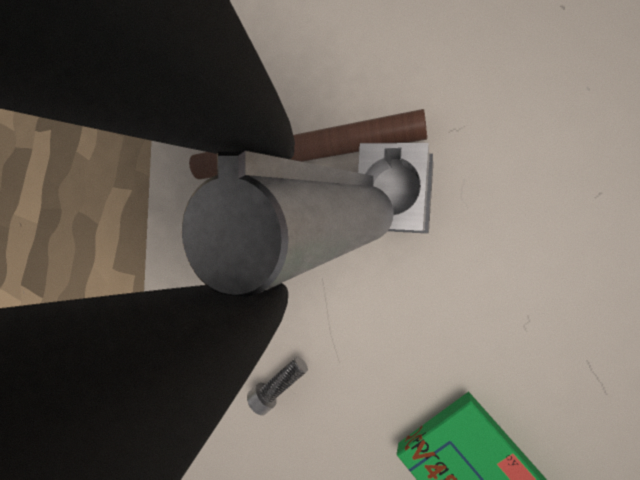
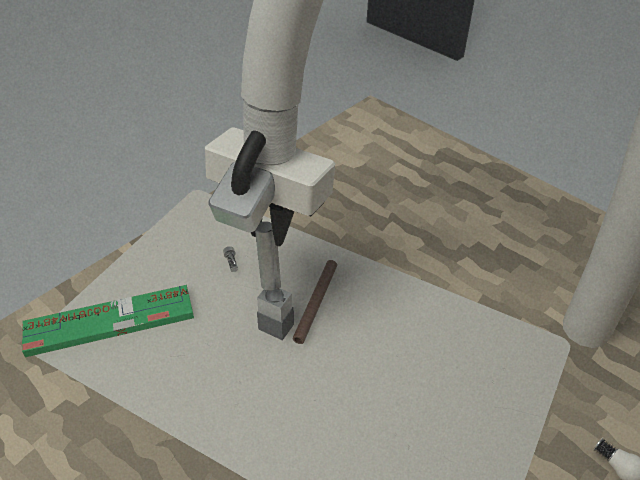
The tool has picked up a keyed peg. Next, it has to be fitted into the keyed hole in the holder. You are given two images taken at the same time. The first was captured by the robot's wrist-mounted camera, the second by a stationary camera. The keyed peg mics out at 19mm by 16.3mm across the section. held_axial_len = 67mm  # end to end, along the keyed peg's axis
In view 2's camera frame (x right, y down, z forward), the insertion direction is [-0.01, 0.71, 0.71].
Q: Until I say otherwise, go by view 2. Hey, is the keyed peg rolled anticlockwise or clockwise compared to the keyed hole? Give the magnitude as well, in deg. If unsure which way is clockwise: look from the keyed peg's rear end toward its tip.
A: 0°
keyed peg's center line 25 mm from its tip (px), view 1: (337, 218)
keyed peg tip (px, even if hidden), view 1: (365, 213)

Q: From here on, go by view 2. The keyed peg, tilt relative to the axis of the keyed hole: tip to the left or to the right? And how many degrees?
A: 1° right
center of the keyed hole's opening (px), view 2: (274, 295)
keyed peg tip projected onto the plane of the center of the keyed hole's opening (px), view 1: (367, 214)

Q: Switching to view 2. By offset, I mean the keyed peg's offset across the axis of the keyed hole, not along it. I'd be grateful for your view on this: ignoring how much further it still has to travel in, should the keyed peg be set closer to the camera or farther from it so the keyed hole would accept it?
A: closer

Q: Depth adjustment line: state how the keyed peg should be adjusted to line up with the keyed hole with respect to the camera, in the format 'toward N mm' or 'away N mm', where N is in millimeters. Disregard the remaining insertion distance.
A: toward 10 mm
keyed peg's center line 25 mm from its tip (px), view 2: (267, 264)
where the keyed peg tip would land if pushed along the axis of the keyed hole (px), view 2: (270, 287)
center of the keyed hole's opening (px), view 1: (390, 186)
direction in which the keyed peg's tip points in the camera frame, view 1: [0.37, -0.11, 0.92]
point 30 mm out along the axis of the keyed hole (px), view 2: (273, 273)
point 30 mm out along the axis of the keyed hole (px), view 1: (375, 171)
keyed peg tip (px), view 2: (269, 285)

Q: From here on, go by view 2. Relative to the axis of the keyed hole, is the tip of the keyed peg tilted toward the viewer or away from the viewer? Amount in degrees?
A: 7° toward
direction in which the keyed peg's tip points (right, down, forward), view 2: [0.03, 0.78, 0.62]
